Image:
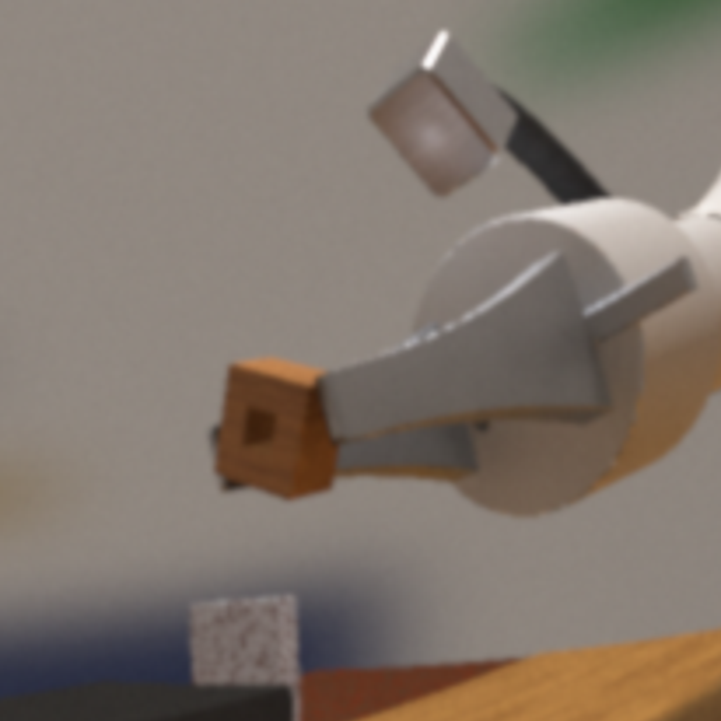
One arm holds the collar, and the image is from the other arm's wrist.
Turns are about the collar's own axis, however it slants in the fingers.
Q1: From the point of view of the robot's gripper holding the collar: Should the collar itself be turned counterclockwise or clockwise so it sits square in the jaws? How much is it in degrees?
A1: 30 degrees clockwise

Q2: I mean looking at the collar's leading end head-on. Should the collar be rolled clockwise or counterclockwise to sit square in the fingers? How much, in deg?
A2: 30 degrees counterclockwise

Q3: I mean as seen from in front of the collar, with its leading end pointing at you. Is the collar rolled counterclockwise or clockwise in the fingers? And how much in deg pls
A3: 30 degrees clockwise
